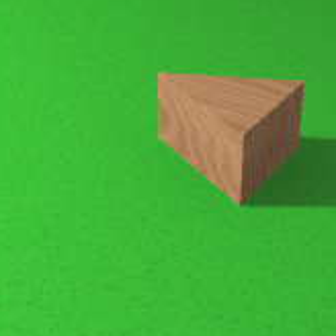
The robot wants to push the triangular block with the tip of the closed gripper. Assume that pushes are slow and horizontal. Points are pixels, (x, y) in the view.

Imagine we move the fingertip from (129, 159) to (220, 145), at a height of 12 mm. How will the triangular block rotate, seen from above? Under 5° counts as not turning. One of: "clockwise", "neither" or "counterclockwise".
neither

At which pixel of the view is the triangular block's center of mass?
(232, 129)

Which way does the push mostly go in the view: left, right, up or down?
right
